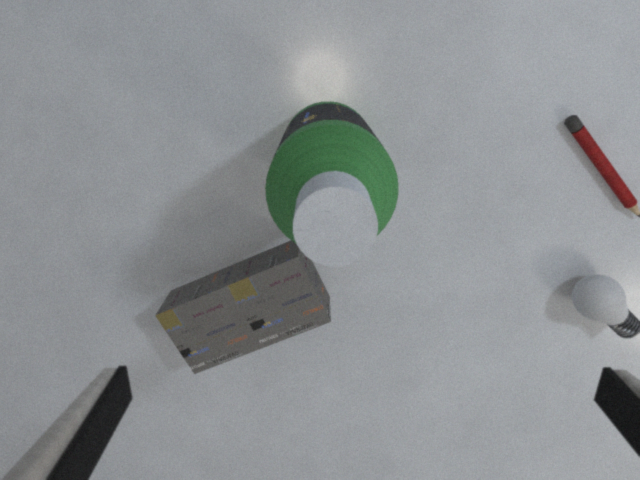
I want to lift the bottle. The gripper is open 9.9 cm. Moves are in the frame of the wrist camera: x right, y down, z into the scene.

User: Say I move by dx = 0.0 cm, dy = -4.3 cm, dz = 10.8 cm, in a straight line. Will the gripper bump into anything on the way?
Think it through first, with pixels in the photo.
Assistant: Path of the gripper's tip: (364, 382) to (340, 210)
Height above the table: 20.3 cm to 8.6 cm
Nothing is in the way.
Answer: No

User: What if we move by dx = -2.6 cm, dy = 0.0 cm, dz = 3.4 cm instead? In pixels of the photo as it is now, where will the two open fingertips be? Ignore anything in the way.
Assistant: (88, 344) and (434, 345)
